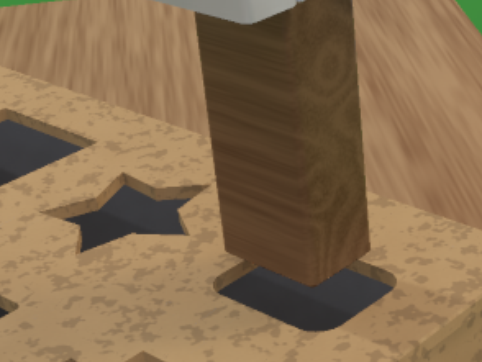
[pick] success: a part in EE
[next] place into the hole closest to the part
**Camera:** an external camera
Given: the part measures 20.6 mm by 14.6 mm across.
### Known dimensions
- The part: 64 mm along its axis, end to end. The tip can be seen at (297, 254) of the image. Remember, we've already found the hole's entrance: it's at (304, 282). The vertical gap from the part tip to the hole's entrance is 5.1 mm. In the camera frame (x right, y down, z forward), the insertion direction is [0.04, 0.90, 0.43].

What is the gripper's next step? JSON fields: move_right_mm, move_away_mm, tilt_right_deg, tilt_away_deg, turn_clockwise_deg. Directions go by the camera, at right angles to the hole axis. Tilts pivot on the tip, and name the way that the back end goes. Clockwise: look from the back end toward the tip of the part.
{"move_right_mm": 0.6, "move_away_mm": -0.6, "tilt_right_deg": 0, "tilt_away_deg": 0, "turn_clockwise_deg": 0}

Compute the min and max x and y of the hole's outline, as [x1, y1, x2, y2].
[200, 233, 408, 338]

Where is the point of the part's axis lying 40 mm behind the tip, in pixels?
(274, 23)

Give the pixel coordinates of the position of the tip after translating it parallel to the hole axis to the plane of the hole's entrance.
(300, 280)
